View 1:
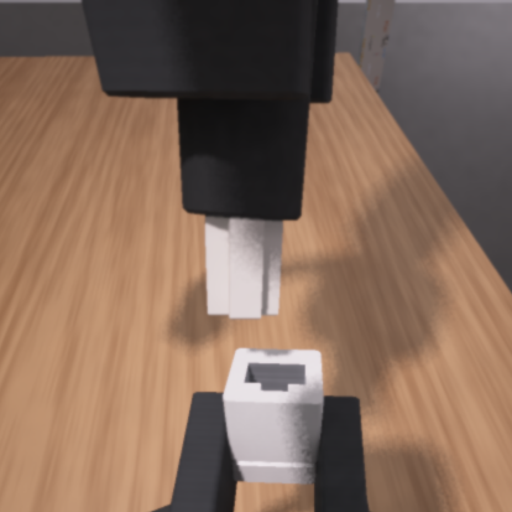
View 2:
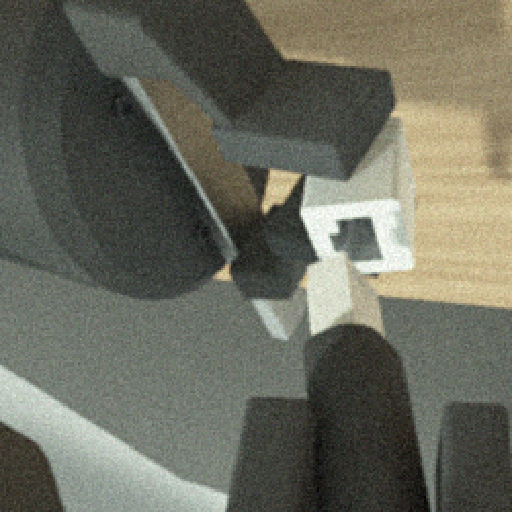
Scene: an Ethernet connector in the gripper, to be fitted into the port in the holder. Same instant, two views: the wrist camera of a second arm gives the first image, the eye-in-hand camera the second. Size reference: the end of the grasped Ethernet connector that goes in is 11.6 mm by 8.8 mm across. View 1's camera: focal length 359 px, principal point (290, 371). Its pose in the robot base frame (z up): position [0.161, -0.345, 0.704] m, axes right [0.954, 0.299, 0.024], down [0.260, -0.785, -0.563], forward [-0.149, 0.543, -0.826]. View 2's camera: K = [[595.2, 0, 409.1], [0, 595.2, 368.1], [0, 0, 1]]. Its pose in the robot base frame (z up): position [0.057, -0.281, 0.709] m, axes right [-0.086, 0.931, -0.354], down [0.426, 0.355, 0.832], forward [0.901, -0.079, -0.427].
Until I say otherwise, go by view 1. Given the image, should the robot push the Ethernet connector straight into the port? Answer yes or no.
No. Swing the Ethernet connector's tail end 4° left and 10° toward the camera, pivoting on its leading end. Roll it 14° clockwise, as seen from its tail end. Shift the Ethernet connector 5.8 mm right. Then push it straight in.
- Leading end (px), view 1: (241, 310)
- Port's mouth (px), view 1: (275, 373)
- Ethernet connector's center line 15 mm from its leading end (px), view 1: (243, 216)
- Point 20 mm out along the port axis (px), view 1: (274, 275)
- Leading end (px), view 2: (343, 278)
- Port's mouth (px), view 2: (360, 240)
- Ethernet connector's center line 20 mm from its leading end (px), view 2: (358, 381)
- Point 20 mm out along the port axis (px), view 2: (352, 328)
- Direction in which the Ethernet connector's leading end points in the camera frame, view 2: [-0.17, -0.85, 0.50]
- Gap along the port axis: 13.8 mm
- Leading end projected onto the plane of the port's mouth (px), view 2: (349, 218)
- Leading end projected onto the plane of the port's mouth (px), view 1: (246, 374)
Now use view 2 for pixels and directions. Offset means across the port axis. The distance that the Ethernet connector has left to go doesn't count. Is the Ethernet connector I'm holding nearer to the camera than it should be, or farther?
It's nearer than it should be.
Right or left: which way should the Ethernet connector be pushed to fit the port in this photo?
It should be pushed to the right.
